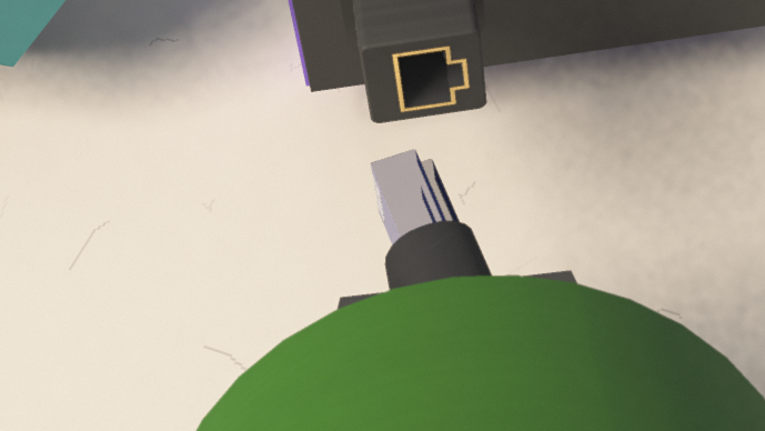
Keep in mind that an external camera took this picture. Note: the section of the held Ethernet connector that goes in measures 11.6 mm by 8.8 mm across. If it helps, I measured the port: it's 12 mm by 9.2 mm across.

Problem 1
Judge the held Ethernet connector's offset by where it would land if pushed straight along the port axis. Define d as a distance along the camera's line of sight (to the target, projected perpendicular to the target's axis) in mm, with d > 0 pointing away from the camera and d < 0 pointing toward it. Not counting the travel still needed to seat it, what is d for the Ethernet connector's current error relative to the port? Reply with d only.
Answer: 1
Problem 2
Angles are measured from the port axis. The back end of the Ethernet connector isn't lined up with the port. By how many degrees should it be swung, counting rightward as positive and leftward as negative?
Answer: -12°
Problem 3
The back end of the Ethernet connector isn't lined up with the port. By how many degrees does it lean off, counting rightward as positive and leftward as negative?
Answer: +12°
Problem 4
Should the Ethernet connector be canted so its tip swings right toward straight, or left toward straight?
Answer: Right
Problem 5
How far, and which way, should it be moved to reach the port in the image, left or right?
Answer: 6 mm right
